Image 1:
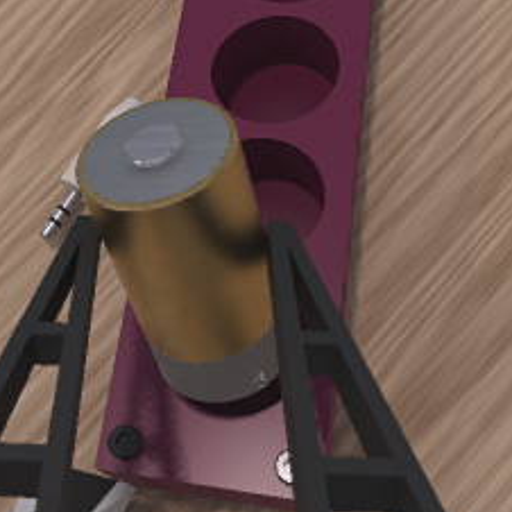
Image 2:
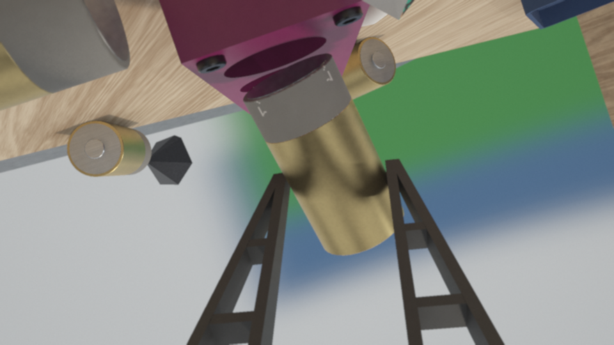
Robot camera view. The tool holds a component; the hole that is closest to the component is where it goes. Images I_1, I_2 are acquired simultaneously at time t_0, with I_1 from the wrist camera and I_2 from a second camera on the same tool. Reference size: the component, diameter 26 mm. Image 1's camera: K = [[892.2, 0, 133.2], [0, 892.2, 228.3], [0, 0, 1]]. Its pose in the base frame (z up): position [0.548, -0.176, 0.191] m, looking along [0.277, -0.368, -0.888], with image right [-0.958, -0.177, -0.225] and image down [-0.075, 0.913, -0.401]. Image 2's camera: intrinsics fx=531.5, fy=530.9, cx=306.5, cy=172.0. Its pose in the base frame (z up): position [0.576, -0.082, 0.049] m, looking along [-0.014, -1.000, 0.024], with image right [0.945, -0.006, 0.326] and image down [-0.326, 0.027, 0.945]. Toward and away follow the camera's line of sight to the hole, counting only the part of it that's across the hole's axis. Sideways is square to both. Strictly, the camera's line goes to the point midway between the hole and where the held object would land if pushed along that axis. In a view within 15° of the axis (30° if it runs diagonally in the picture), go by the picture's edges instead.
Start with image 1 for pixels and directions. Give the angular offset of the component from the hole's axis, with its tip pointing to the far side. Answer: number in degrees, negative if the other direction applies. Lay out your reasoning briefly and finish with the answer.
If it were straight, the component would be seen about 18° from end-on
It's seen about 39° from end-on
Its tail end leans 39 - 18 = 21° to the far side, so its tip points to the near side
=> -21

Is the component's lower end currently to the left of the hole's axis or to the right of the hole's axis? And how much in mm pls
2.2 mm left

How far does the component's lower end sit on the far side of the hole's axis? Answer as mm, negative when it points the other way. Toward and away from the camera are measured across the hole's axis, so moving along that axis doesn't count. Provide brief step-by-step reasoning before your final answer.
Image 1: tip at (224, 345), hole at (235, 343)
Image 2: tip at (286, 76), hole at (275, 58)
Let g be the gap along the axis, d the offset away from image 1's camera, and s the offset to the right in image 1
s ≈ -2.2 mm
In image 1 it looks 0.5 mm out along the axis: 0.31 g + 0.95 d + 0.02 s = 0.5
In image 2 it looks 5.2 mm out along the axis: 0.98 g + 0.17 d + 0.1 s = 5.2
Solving: g = 5.8 mm, d = -1.3 mm
=> -1.3
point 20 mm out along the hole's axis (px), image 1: (221, 311)
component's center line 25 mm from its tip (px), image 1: (192, 258)
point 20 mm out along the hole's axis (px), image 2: (300, 129)
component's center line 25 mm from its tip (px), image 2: (326, 156)
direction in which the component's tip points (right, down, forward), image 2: [-0.44, -0.83, -0.36]
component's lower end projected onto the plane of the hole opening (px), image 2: (279, 55)
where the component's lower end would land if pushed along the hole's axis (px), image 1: (228, 354)

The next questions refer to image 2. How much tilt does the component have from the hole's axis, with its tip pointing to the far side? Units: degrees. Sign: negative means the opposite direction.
-20

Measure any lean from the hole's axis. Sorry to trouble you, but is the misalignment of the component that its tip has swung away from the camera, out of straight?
No
